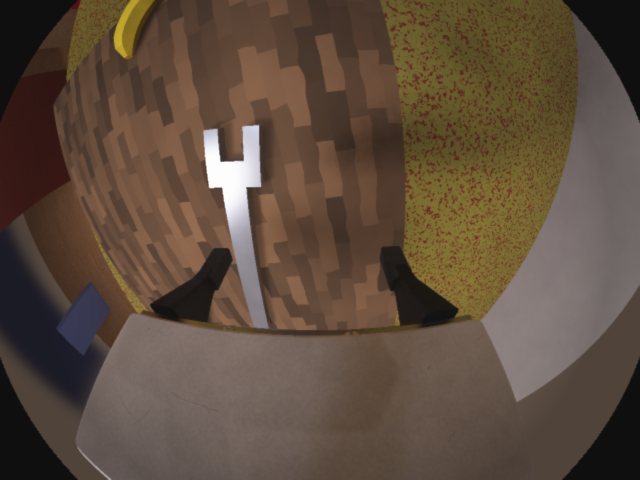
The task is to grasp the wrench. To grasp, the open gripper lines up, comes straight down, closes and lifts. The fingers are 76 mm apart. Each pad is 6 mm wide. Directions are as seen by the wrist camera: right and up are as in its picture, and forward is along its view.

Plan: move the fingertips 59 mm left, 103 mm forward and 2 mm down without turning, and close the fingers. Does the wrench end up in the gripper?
Yes

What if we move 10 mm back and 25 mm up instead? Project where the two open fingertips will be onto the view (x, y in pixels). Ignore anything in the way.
(224, 204) and (385, 200)

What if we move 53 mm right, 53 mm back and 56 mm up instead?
(343, 77) and (520, 120)

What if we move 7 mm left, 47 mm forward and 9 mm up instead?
(248, 237) and (352, 235)

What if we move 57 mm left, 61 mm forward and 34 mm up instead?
(202, 210) and (285, 205)

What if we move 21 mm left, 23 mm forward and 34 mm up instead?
(217, 199) and (334, 194)

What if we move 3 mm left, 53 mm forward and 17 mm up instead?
(255, 227) and (356, 225)

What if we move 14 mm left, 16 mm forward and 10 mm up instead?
(221, 235) and (348, 233)

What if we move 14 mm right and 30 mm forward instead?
(269, 251) and (387, 249)
